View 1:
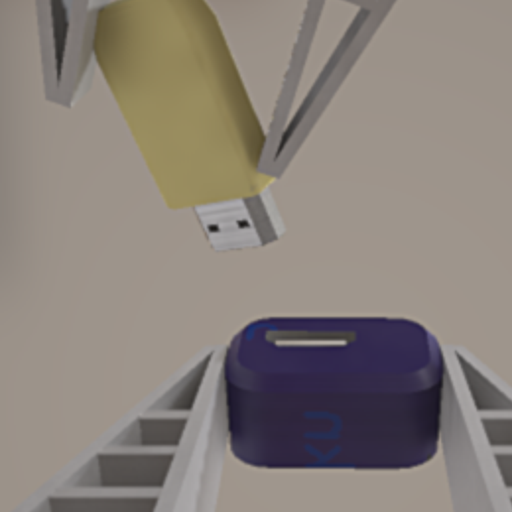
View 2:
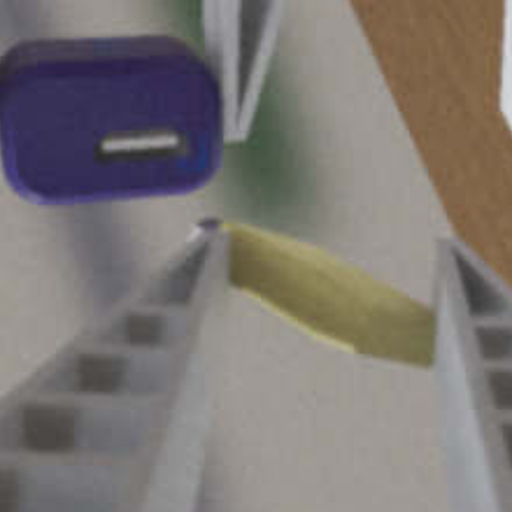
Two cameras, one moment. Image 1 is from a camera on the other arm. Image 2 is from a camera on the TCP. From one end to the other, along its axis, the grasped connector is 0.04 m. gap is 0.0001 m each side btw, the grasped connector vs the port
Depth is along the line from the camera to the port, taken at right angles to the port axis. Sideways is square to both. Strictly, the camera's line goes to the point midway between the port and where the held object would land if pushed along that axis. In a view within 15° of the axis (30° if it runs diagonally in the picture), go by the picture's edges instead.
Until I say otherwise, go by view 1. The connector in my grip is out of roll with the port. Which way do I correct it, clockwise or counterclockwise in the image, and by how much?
Counterclockwise, by 27°.
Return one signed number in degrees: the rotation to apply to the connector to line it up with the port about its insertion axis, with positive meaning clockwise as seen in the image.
-27
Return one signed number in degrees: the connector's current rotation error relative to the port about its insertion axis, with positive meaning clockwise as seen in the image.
27
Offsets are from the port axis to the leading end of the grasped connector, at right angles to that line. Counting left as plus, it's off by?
9.8 mm
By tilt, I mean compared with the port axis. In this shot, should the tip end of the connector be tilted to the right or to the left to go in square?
It should be tilted to the left.
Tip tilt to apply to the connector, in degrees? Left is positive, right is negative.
+20°
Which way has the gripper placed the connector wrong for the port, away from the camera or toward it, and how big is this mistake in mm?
Away from the camera, 12.6 mm.
